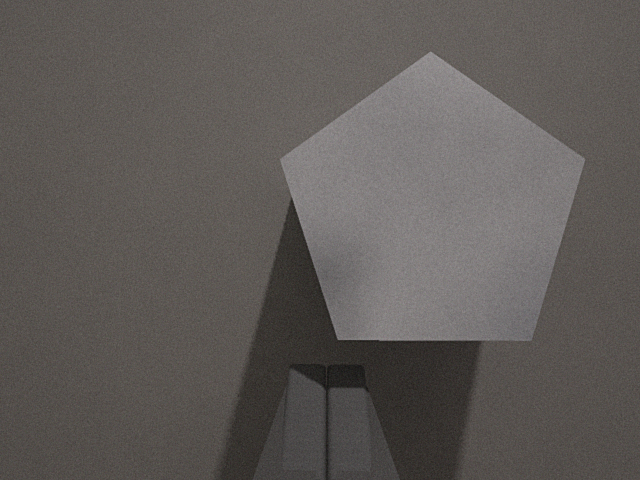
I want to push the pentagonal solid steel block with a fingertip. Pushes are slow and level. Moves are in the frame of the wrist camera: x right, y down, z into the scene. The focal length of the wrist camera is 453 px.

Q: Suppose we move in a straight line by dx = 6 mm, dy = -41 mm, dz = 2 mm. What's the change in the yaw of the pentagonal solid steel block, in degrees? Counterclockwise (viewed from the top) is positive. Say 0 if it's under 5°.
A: -22

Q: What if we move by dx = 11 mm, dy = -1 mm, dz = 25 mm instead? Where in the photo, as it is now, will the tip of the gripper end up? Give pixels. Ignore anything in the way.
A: [360, 350]
